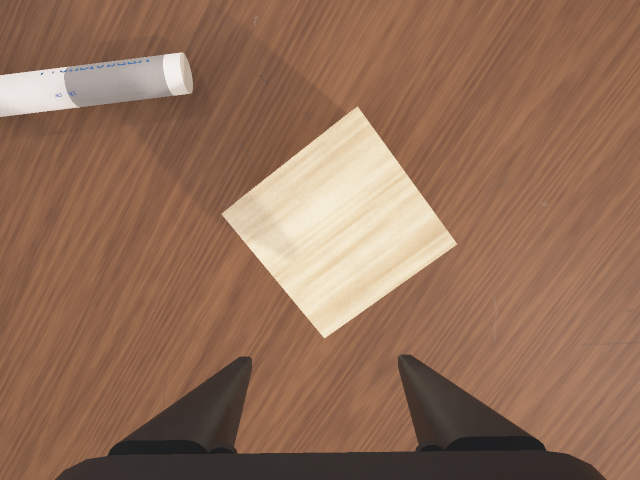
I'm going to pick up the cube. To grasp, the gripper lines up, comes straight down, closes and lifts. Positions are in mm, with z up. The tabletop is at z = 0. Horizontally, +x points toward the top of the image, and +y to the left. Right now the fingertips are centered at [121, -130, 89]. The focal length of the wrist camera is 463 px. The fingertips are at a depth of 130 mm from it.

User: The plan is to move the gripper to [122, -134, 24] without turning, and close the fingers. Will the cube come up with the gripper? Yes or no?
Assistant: No

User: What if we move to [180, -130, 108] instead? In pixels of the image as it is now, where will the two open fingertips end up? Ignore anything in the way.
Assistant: [230, 154] and [422, 151]

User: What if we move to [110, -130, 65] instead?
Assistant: [261, 359] and [383, 357]

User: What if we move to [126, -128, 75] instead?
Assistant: [249, 325] and [382, 323]
